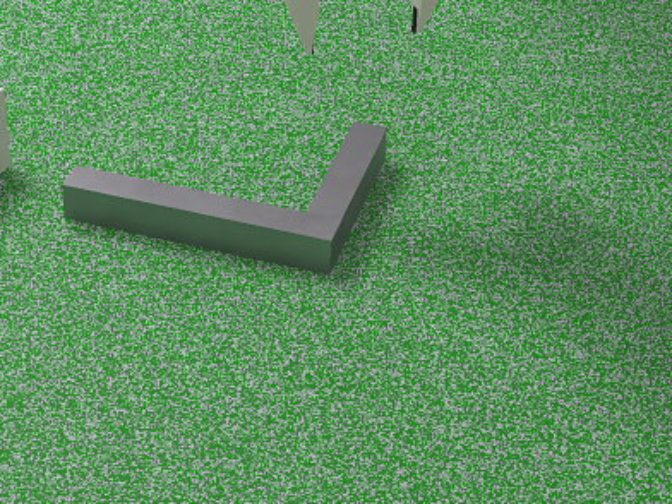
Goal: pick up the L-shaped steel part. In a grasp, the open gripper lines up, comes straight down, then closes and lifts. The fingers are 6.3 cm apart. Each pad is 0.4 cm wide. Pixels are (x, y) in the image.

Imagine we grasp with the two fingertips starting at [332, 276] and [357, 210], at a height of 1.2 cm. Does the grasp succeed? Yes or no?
No
